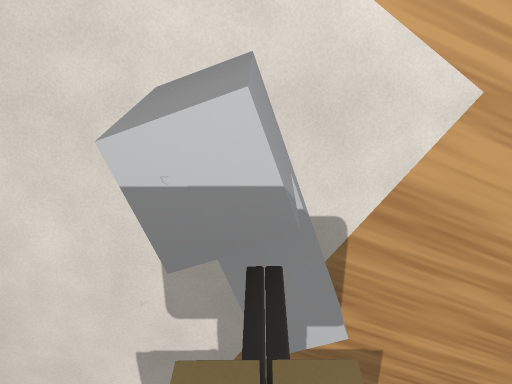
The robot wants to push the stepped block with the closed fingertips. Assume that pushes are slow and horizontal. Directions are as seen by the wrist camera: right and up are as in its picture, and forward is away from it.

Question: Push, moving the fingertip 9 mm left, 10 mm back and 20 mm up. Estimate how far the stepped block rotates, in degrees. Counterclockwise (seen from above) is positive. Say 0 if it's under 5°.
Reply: 0
